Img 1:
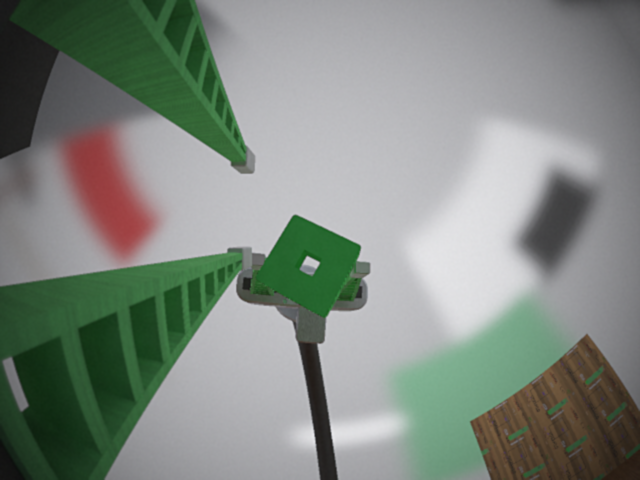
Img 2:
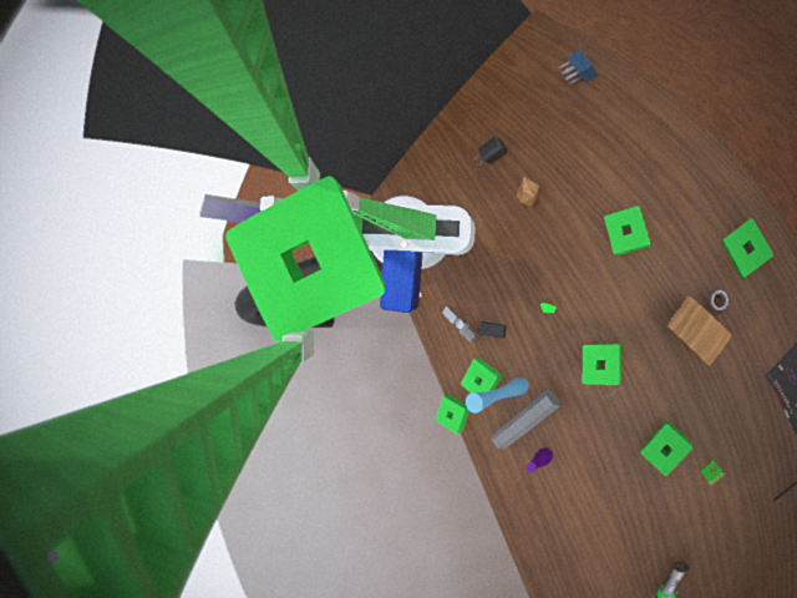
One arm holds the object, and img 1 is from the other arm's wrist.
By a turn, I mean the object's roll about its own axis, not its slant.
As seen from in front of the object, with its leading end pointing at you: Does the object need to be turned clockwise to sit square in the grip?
no
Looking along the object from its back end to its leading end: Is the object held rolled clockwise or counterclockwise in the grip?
counterclockwise
